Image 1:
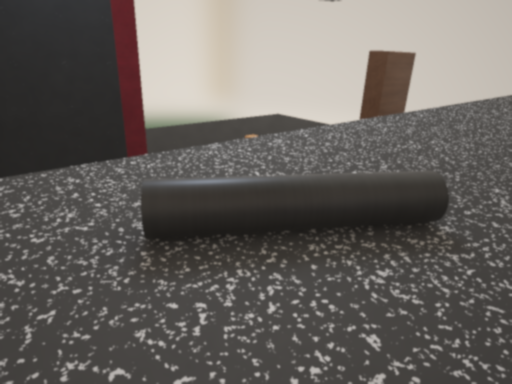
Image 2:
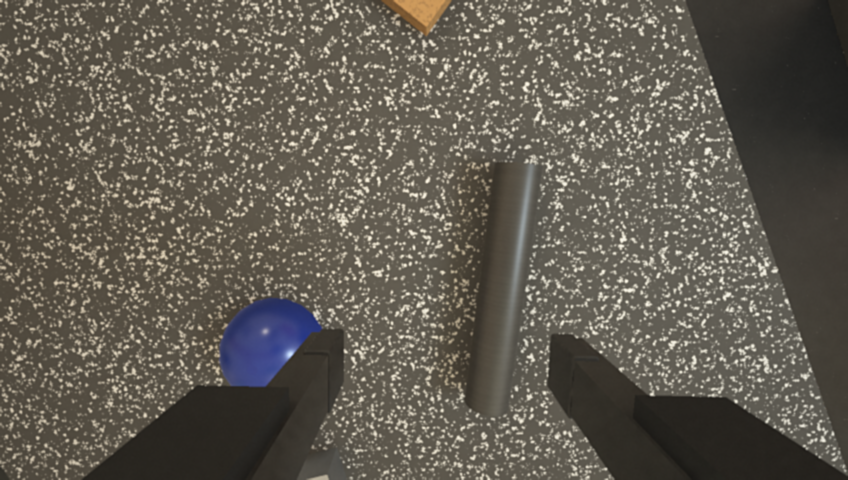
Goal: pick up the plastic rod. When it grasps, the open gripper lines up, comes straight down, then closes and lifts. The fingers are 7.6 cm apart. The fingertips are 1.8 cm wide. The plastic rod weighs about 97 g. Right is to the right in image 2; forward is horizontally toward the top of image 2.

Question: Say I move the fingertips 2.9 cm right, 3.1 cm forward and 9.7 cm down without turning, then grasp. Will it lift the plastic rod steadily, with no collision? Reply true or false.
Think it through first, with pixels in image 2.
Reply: Open fingertips: (423, 241) and (542, 244)
Their height above the table: 1.4 cm
Way in: clear.
The fingers overlap it by 1.6 cm from their tips.
Width at the pads: 2.9 cm
Once gripped, the pads press on it head-on.
Weight: about 97 g
Center of mass: (501, 288), 3.0 cm horizontally from the middle of where it's gripped
The pads can hold that.
Answer: true

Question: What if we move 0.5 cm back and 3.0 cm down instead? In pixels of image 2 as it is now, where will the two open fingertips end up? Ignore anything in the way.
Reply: (359, 338) and (524, 341)

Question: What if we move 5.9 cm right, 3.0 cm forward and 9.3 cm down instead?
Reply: (469, 244) and (590, 247)

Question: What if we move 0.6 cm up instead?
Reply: (340, 364) and (554, 368)

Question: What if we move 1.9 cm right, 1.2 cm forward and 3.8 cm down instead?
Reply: (402, 295) and (561, 299)
